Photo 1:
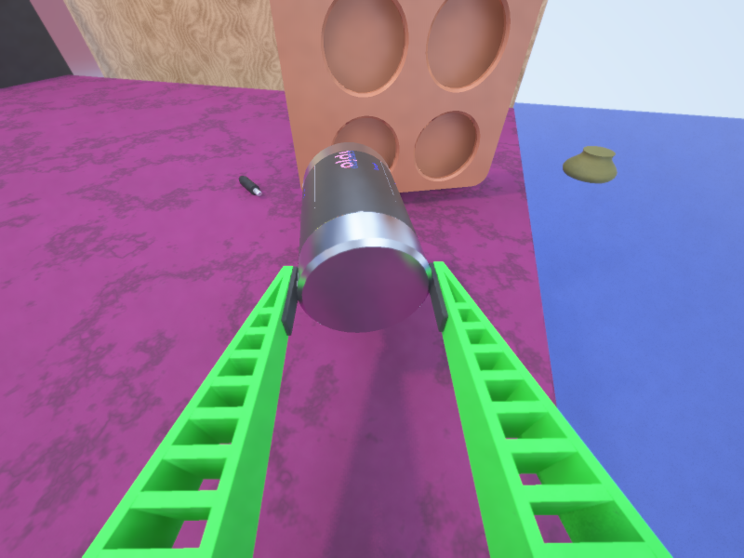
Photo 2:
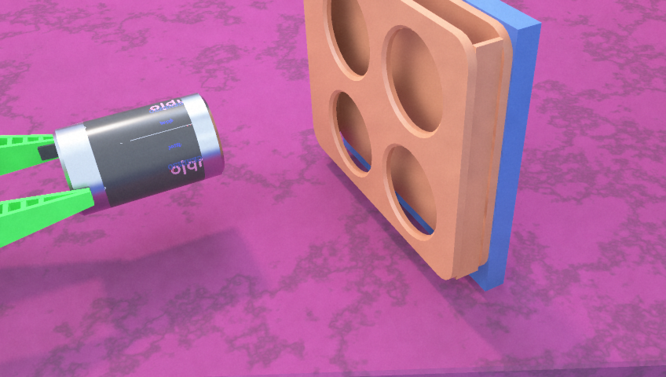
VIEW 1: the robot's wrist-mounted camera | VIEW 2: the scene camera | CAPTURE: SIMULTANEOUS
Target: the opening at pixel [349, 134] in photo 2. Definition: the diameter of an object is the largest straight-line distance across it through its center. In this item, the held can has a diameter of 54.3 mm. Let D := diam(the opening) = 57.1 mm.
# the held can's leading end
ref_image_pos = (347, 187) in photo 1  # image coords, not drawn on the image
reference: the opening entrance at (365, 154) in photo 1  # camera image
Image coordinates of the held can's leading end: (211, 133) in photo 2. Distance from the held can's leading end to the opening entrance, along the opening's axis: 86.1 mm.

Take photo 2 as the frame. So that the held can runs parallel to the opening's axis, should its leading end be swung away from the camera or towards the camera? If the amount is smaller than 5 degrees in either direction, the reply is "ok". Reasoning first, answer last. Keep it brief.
If it were straight, the held can would be seen about 79° from end-on
It's seen about 81° from end-on
Its back end leans 81 - 79 = 2° away from the camera, so its leading end points towards the camera
Answer: ok
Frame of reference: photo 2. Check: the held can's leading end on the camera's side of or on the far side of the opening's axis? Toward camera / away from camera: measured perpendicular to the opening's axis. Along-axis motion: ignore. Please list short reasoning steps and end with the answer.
Photo 2: leading end at (211, 133), opening at (349, 134)
Photo 1: leading end at (347, 187), opening at (365, 154)
Let g be the gap along the axis, d the offset away from photo 2's camera, and s the offset downward in photo 2
s ≈ -27.3 mm
In photo 2 it looks 83.8 mm out along the axis: 0.93 g + 0.38 d + 0.01 s = 83.8
In photo 1 it looks -17.1 mm across the axis (right is positive): -0.98 d + 0.21 s = -17.1
Solving: g = 85.7 mm, d = 11.6 mm
Answer: far side
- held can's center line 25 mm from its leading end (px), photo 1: (351, 208)
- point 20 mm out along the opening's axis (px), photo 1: (369, 164)
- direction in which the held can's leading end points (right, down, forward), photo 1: [-0.11, -0.71, 0.70]
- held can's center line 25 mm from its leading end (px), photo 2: (173, 144)
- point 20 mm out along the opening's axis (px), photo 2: (322, 142)
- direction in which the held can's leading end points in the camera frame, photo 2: [0.90, -0.30, 0.31]
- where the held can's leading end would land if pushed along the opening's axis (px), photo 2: (331, 97)
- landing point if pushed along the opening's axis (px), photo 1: (335, 137)
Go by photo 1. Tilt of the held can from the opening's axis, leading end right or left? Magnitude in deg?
2 degrees right
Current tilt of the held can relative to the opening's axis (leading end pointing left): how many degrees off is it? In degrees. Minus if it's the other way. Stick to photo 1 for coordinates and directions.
-2
